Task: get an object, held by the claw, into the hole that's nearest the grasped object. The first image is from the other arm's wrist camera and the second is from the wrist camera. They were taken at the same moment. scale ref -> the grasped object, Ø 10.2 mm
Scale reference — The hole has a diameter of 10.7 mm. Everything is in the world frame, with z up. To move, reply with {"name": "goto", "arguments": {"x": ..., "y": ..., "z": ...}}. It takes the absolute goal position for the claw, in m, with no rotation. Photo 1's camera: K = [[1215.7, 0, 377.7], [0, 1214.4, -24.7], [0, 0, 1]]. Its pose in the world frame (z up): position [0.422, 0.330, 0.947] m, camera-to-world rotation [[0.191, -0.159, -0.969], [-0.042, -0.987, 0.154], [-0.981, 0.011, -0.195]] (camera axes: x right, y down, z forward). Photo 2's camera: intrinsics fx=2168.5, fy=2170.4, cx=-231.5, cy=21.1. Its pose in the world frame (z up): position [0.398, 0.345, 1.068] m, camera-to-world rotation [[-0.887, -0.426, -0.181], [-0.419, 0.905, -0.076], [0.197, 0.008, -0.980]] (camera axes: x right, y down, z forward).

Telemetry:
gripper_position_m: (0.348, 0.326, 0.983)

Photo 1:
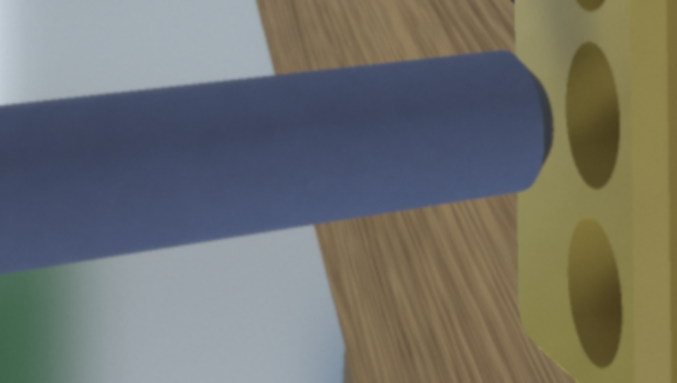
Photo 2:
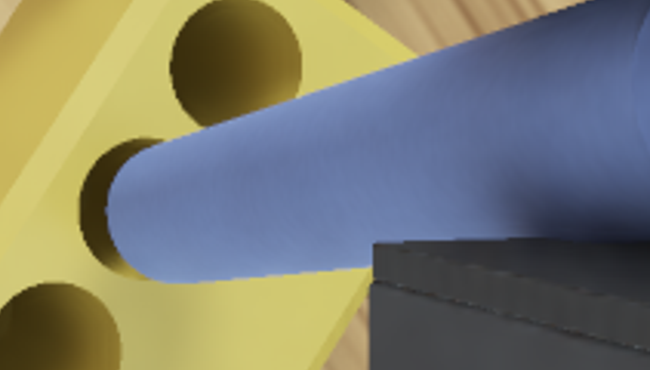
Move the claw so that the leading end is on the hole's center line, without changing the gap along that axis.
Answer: {"name": "goto", "arguments": {"x": 0.348, "y": 0.326, "z": 0.983}}
